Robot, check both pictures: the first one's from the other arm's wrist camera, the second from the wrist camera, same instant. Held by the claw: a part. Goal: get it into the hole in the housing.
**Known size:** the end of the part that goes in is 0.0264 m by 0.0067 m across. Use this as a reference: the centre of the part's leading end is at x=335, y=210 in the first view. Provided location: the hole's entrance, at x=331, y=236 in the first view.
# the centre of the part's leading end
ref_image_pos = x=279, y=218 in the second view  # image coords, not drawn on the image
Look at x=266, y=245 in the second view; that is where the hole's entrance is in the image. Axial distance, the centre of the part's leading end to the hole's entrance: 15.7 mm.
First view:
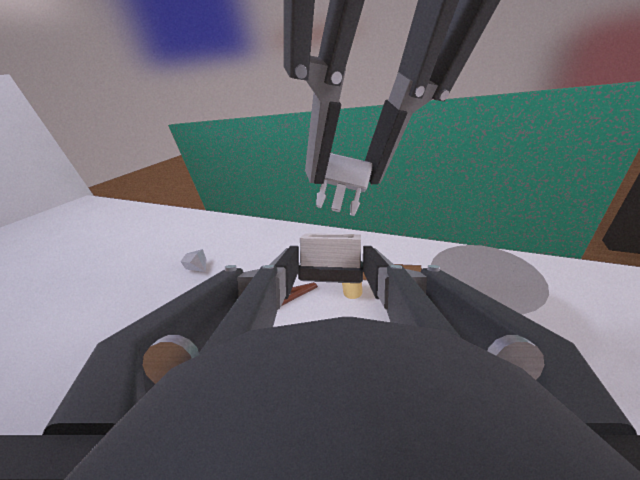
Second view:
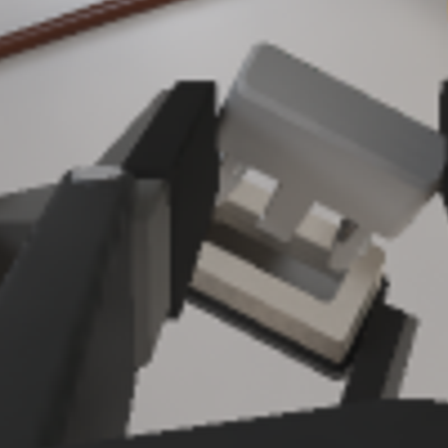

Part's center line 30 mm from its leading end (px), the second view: x=342, y=121
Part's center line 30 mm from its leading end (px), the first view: x=347, y=163
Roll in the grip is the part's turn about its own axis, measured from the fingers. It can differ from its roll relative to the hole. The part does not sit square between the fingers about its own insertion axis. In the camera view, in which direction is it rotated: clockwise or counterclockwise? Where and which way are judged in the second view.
Clockwise
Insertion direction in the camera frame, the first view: [0.00, 0.98, 0.18]
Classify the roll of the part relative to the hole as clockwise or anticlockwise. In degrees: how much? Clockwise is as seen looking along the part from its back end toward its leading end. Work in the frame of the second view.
Anticlockwise, 4 degrees
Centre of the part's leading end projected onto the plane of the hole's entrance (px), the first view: x=335, y=236
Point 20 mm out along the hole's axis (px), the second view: x=261, y=205
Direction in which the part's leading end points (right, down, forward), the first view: [-0.24, 0.97, -0.06]
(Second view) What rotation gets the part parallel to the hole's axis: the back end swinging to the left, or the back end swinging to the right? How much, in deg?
Left, 19 degrees
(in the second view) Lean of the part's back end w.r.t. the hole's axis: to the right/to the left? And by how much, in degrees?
Right, 19 degrees
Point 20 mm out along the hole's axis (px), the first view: x=331, y=203
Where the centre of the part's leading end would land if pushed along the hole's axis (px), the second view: x=282, y=249
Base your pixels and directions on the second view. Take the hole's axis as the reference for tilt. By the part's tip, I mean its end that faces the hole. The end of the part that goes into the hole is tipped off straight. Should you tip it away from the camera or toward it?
away
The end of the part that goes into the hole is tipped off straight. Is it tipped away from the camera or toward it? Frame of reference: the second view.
toward
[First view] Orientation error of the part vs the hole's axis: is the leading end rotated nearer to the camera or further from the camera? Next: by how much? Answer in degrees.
Nearer, 14 degrees
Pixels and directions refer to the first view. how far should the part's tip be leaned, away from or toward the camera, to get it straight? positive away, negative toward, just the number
+14°
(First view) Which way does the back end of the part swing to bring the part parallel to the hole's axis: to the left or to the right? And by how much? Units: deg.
Left, 14 degrees
